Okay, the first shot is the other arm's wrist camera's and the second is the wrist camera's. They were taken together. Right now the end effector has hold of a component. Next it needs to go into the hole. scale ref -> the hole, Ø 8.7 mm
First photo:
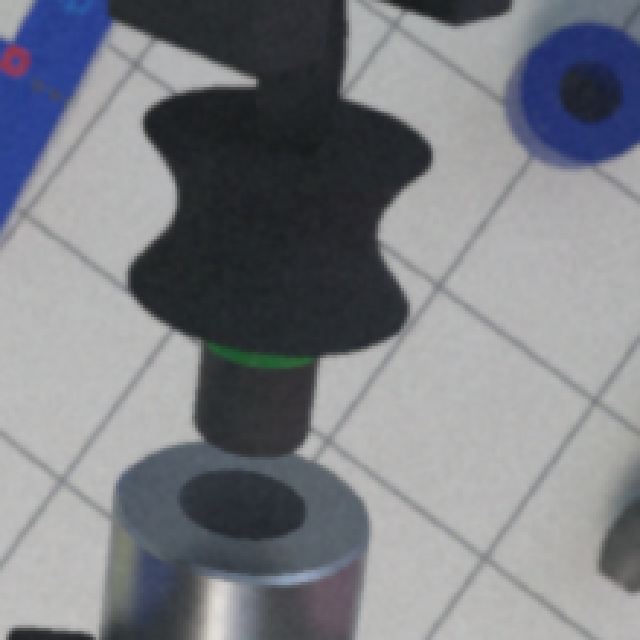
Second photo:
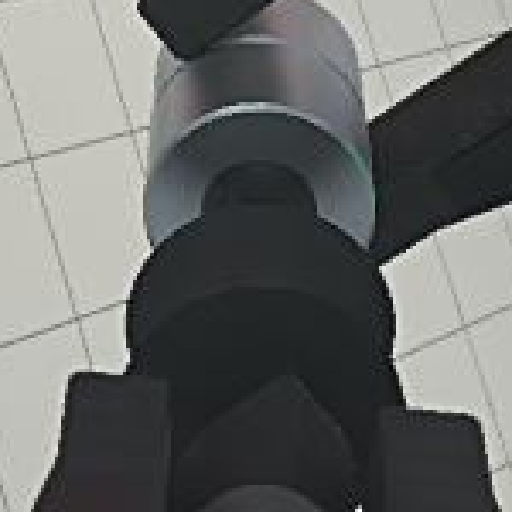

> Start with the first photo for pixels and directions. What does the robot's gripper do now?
It's lined up and straight, so slide it straight in.
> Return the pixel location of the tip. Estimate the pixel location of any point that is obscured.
(250, 428)
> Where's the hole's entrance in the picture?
(242, 503)
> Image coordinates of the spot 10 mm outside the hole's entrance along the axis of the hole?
(259, 371)
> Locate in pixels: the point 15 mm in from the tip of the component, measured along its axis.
(276, 221)
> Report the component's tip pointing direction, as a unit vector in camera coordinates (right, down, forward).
[-0.09, 0.95, 0.31]
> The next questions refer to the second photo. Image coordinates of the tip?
(259, 251)
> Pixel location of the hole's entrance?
(259, 212)
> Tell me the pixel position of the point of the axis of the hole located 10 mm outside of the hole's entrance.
(259, 281)
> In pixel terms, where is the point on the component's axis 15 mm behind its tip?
(260, 365)
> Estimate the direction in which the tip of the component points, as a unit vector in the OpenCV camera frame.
[0.02, -0.27, 0.96]
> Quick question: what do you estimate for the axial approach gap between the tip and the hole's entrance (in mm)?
6
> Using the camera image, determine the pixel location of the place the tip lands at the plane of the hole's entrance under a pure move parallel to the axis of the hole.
(258, 214)
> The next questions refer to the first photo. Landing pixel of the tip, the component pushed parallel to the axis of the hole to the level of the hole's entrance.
(241, 503)
